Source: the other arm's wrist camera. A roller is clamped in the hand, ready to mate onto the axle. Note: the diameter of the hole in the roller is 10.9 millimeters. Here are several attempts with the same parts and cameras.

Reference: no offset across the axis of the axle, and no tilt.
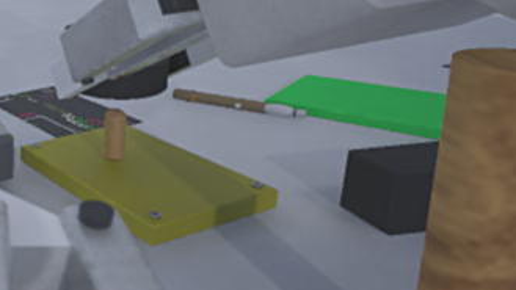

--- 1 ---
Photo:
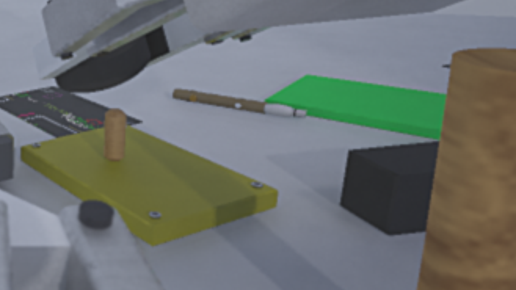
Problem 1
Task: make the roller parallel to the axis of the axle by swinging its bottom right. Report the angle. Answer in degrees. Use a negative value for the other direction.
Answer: -17
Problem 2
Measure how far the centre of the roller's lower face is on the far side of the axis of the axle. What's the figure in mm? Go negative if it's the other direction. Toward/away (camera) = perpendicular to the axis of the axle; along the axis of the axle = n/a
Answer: 2.5
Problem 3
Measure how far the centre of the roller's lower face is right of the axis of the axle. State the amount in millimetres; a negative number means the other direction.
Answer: -6.3
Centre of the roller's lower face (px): (102,69)
